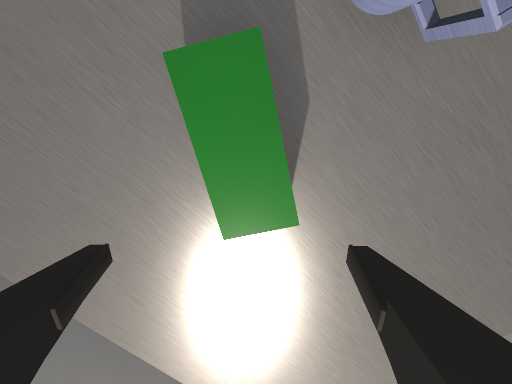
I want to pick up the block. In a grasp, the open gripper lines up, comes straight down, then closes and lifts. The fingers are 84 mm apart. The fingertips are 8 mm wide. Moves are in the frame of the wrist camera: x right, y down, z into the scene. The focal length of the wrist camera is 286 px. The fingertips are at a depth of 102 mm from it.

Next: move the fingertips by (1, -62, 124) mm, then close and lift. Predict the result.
It's held firmly, and lifts cleanly.

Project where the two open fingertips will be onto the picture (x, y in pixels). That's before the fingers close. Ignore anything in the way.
(192, 141) and (298, 141)

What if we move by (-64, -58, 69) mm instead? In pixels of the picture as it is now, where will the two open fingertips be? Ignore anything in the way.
(63, 131) and (203, 131)

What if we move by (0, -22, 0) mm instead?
(111, 189) and (347, 190)

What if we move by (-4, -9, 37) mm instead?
(142, 216) and (315, 217)

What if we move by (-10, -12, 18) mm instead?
(110, 213) and (310, 214)

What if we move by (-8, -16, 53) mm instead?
(146, 202) and (301, 203)
